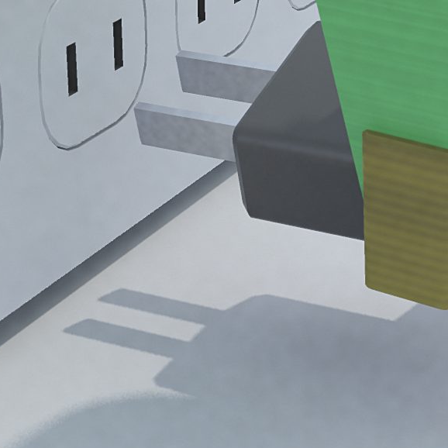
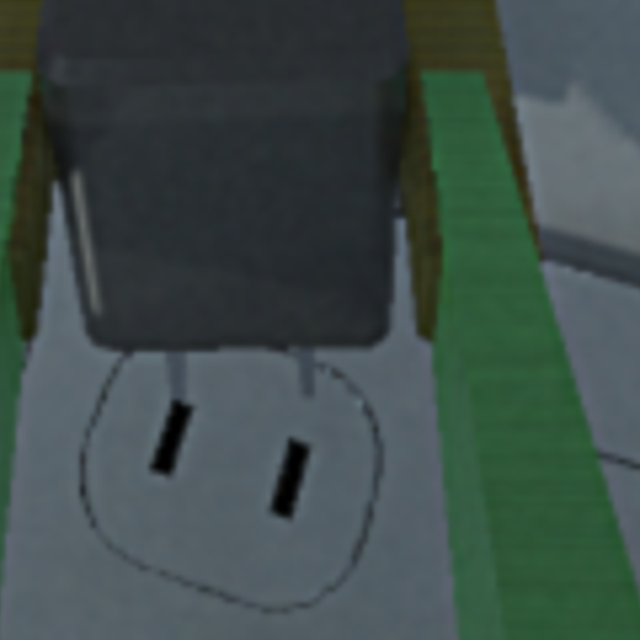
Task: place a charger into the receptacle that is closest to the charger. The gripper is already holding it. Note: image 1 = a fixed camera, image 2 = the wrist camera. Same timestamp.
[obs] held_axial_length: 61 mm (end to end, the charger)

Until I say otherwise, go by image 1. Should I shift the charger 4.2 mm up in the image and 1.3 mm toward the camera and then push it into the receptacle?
Not yet. Turn the charger 18 degrees clockwise, as seen from its rear end. Then make that move, and guide it straight in.
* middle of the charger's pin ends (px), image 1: (159, 96)
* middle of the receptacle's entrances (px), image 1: (95, 56)
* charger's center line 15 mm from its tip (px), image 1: (254, 112)
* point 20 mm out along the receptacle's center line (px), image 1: (219, 74)
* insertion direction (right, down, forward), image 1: [-0.85, -0.20, 0.49]
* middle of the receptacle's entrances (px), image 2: (230, 457)
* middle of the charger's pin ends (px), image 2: (243, 367)
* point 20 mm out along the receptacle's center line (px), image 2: (222, 364)
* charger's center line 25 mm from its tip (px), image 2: (235, 232)
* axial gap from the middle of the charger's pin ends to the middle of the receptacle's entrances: 10.5 mm
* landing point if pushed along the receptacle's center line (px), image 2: (246, 415)
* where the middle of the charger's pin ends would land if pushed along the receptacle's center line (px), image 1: (95, 86)
